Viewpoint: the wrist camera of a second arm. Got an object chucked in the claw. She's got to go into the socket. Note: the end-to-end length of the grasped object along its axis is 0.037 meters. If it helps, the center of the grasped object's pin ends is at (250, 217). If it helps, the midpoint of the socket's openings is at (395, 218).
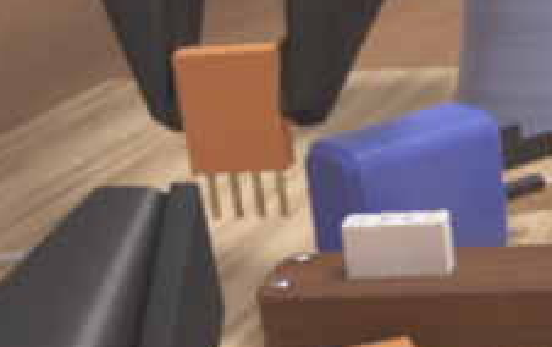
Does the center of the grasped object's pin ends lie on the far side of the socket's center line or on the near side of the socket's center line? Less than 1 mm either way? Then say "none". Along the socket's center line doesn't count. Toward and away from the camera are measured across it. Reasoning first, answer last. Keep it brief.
Lower end at (250, 217), socket at (395, 218)
Gap along the axis ≈ 0.1 mm
Pushed straight in, it lands at (251, 218)
Its miss has a component of 18.9 px to the far side
Scale that way ≈ 1.39 px/mm
Offset = 18.9 / 1.39 = 13.6 mm
=> Far side
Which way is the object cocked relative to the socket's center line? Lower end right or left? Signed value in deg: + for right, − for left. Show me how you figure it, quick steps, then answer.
Lower end at (250, 217)
30 mm back along its center line: (230, 81)
If it were straight, that would be at (230, 81)
The difference has a component of 0.0 px right
At about 4.83 px/mm, that's 0.0 / 4.83 = 0.0 mm
Its tail end leans asin(0.0 / 30) = 0° that way
=> 0
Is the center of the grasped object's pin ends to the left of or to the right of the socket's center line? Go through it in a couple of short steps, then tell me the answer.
Lower end at (250, 217), socket at (395, 218)
Gap along the axis ≈ 0.1 mm
Pushed straight in, it lands at (251, 218)
Its miss has a component of 142.8 px left
Scale that way ≈ 4.75 px/mm
Offset = 142.8 / 4.75 = 30.1 mm
=> Left
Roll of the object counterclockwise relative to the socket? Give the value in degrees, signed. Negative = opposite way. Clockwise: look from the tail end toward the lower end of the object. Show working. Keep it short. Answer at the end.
Across its lower end, its midline runs from (213, 219) to (288, 215)
Matched to the socket, that would run from (213, 219) to (288, 215)
So it's rolled about 0°
=> 0
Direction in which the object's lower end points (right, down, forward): [0.09, 0.95, 0.31]
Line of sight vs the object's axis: 73 deg
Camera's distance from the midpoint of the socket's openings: 33.3 cm
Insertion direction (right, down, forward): [0.09, 0.95, 0.31]
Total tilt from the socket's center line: 0 deg
